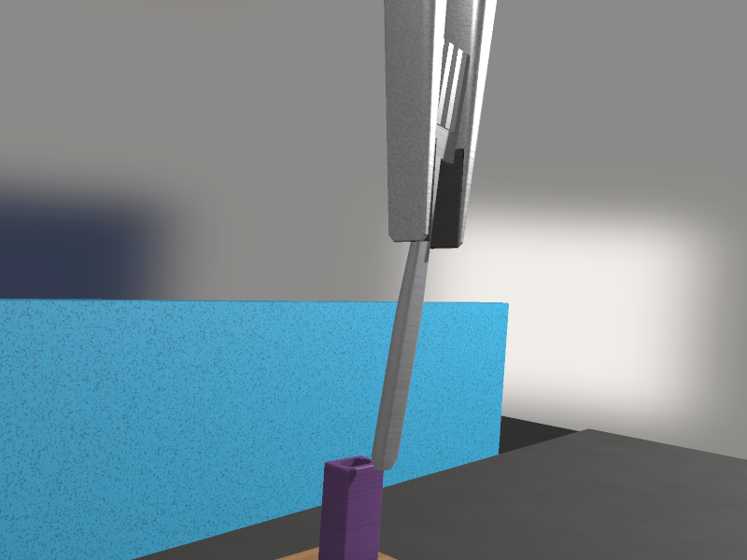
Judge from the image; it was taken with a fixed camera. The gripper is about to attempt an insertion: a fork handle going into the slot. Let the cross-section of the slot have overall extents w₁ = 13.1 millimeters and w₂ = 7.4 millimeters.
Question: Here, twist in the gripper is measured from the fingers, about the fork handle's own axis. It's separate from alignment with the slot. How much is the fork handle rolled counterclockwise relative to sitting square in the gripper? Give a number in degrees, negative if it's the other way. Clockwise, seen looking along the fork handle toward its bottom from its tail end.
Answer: 0

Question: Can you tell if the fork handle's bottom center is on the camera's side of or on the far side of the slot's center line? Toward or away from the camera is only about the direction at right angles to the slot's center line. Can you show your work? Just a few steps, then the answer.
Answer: Bottom at (382, 469), slot at (354, 462)
Gap along the axis ≈ 0.5 mm
Pushed straight in, it lands at (382, 470)
Its miss has a component of 6.3 px towards the camera
Scale that way ≈ 0.78 px/mm
Offset = 6.3 / 0.78 = 8.1 mm
=> camera's side

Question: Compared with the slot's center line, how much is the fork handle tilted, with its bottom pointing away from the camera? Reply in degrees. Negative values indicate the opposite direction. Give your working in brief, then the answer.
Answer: If it were straight, the fork handle would be seen about 75° from end-on
It's seen about 80° from end-on
Its tail end leans 80 - 75 = 5° away from the camera, so its bottom points towards the camera
=> -5

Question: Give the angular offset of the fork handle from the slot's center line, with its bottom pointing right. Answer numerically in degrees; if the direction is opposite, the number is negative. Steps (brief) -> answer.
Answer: Bottom at (382, 469)
50 mm back along its center line: (408, 317)
If it were straight, that would be at (392, 316)
The difference has a component of 15.7 px right
At about 3.06 px/mm, that's 15.7 / 3.06 = 5.1 mm
Its tail end leans asin(5.1 / 50) = 6° that way, so its bottom points left
=> -6

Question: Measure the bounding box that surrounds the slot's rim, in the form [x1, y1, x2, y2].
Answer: [337, 458, 371, 466]

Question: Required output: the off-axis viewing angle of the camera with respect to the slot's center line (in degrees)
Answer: 76

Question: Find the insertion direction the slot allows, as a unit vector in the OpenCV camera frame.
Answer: [-0.07, 1.00, 0.02]
